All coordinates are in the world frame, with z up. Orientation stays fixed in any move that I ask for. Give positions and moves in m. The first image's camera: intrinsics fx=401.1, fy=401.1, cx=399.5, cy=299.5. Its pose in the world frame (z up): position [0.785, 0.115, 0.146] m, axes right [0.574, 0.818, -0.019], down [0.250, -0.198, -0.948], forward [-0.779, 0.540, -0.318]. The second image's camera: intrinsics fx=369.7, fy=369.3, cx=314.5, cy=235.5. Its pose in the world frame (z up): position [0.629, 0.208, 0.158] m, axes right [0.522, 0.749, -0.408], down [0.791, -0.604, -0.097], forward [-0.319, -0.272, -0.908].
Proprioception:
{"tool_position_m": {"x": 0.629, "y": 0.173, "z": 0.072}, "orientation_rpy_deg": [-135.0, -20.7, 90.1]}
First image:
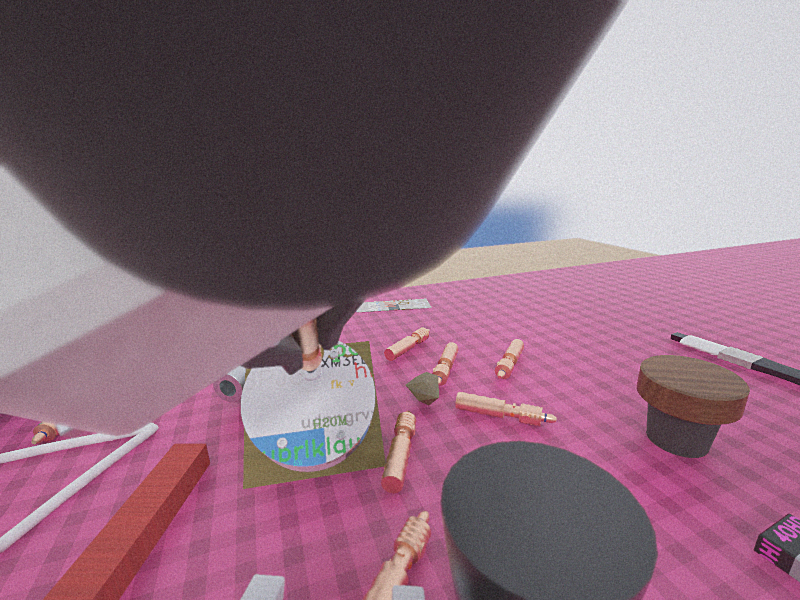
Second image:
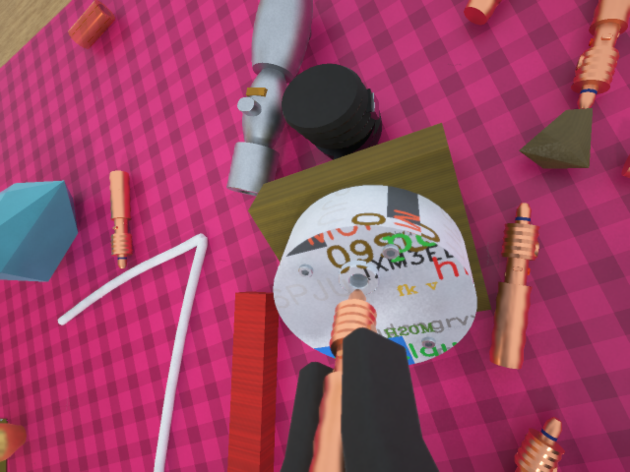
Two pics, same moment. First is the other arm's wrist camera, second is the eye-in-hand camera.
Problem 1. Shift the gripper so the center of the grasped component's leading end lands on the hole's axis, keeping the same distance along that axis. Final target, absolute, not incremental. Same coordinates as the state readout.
{"x": 0.629, "y": 0.173, "z": 0.072}
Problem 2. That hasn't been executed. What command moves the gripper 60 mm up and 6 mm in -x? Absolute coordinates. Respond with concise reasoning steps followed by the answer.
Now at {"x": 0.629, "y": 0.173, "z": 0.072}
Move by {"x": -0.006, "y": 0.000, "z": 0.060}
x: 0.629 - 0.006 = 0.623
y: 0.173 + 0.000 = 0.173
z: 0.072 + 0.060 = 0.132
So: {"x": 0.623, "y": 0.173, "z": 0.132}
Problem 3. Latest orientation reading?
[-135.0, -20.7, 90.1]
